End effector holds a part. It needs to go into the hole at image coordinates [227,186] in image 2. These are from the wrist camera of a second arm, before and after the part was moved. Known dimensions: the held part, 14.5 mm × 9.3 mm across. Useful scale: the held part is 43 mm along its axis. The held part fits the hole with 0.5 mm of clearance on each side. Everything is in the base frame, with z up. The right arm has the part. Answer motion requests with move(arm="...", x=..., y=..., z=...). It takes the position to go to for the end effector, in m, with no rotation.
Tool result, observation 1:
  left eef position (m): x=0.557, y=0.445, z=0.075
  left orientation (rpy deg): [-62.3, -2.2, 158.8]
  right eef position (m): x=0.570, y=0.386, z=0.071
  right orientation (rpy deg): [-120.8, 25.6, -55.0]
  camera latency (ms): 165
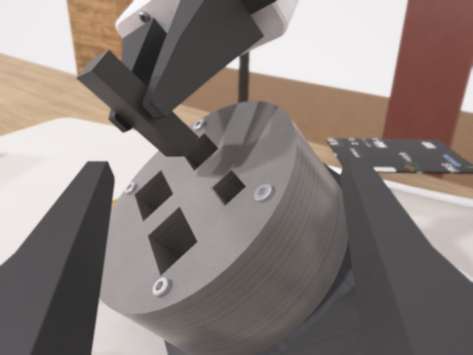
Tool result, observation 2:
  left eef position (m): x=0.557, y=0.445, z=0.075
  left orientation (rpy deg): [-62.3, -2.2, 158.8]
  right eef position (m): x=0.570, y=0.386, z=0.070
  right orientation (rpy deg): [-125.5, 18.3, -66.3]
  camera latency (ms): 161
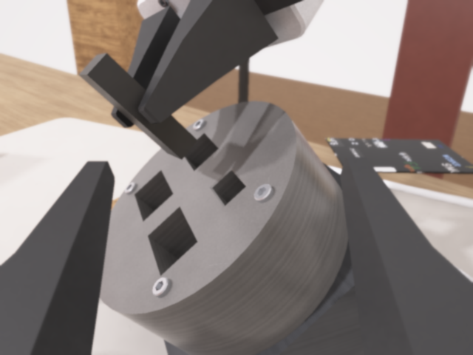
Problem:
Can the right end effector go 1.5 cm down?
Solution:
move(arm="right", x=0.570, y=0.386, z=0.055)
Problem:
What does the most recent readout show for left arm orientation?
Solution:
[-62.3, -2.2, 158.8]
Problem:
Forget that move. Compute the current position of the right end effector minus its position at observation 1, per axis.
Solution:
x=0.000, y=0.000, z=-0.001
